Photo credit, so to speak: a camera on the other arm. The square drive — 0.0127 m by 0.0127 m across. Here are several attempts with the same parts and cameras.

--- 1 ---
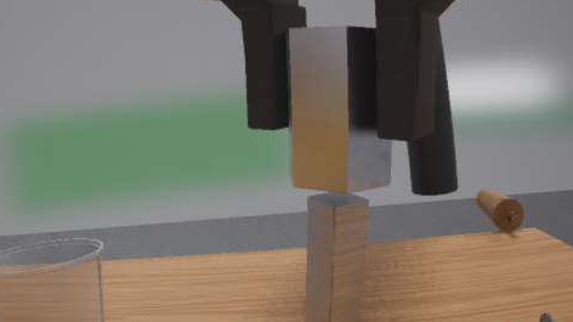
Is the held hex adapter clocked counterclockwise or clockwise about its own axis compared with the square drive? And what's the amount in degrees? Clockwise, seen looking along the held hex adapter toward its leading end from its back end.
0°
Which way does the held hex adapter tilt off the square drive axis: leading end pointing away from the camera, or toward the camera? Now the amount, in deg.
0°
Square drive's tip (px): x=338, y=198
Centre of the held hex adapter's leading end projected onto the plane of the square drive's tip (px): x=337, y=198
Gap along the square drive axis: 5.1 mm

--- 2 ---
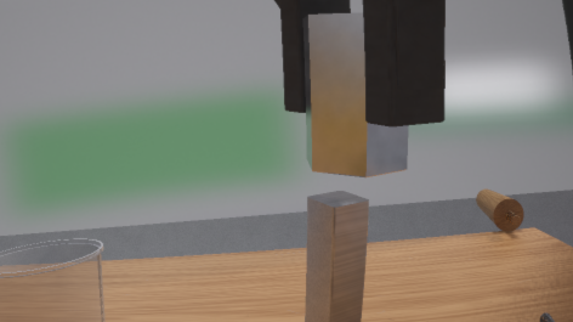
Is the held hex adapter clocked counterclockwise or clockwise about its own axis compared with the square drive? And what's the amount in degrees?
0°
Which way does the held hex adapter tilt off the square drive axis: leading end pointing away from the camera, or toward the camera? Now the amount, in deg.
Away, 1°
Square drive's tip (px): x=338, y=198
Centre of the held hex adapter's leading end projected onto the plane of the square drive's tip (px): x=354, y=195
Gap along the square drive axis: 8.8 mm
